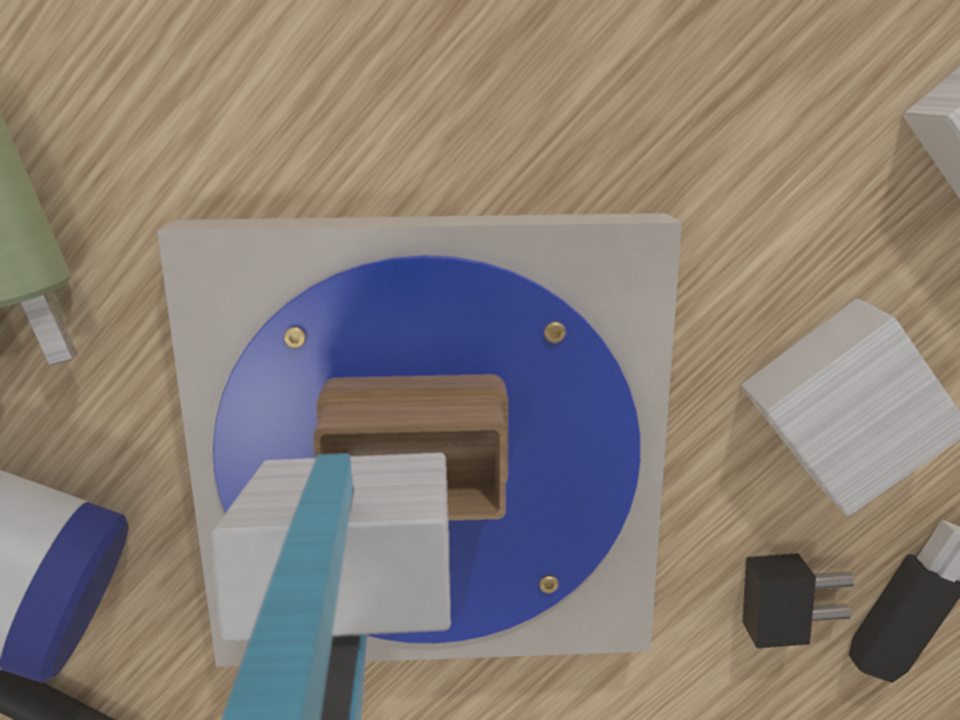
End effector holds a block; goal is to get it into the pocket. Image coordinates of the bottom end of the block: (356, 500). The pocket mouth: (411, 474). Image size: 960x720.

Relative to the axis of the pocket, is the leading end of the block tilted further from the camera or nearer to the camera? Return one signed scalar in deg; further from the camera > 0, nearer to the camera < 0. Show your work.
Leading end at (356, 500)
10 mm back along its center line: (352, 516)
If it were straight, that would be at (352, 523)
The difference has a component of 6.6 px nearer to the camera
At about 4.06 px/mm, that's 6.6 / 4.06 = 1.6 mm
Its rear end leans asin(1.6 / 10) = 9° that way, so its leading end points further from the camera
Final answer: 9
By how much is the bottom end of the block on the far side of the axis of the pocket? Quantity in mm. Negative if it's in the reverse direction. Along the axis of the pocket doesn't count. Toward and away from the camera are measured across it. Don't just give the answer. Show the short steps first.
Leading end at (356, 500), pocket at (411, 474)
Gap along the axis ≈ 8.3 mm
Pushed straight in, it lands at (360, 483)
Its miss has a component of 15.0 px further from the camera
Scale that way ≈ 3.77 px/mm
Offset = 15.0 / 3.77 = 4.0 mm
Final answer: 4.0
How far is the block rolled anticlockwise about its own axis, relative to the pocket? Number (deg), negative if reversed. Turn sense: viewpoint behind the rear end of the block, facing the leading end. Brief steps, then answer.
Across its leading end, its midline runs from (268, 504) to (444, 496)
Matched to the pocket, that would run from (268, 503) to (444, 498)
So it's rolled about 1° anticlockwise
Final answer: 1
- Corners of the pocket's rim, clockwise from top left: (319, 434), (500, 429), (499, 513), (325, 518)
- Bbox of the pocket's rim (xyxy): [319, 429, 500, 518]
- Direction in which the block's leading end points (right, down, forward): [-0.05, -0.17, 0.99]
